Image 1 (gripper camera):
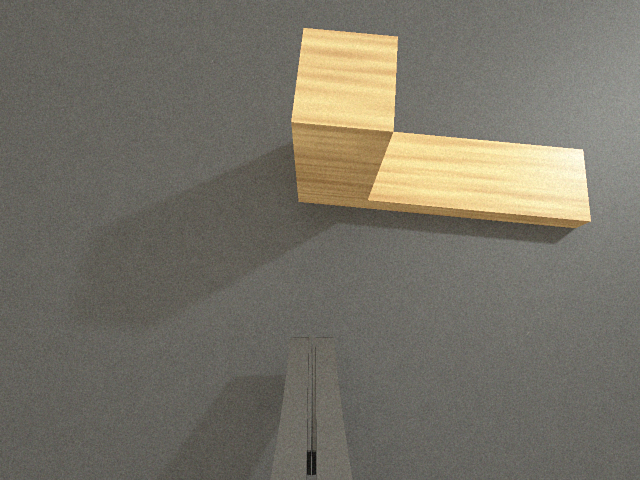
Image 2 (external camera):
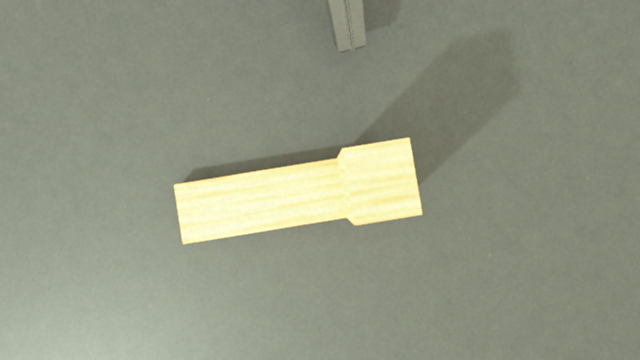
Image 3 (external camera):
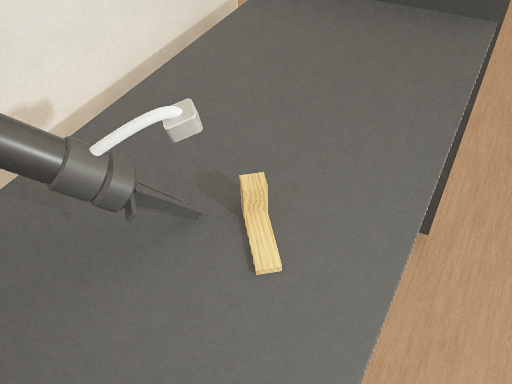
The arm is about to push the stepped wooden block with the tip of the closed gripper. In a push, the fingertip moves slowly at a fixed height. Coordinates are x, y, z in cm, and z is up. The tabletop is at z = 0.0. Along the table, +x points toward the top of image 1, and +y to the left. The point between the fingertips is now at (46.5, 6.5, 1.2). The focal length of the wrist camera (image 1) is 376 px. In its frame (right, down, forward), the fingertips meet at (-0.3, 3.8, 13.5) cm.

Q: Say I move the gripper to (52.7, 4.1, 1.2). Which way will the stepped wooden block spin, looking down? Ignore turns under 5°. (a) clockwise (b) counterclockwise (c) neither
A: c

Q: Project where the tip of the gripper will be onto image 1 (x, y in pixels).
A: (373, 189)

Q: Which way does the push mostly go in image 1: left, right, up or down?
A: up

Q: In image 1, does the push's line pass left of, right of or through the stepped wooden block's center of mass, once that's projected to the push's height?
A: Through it

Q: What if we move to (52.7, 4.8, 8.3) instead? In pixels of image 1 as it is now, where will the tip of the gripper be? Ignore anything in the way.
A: (389, 59)

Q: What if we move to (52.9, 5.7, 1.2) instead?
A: (332, 183)

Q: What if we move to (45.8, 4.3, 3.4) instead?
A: (385, 371)
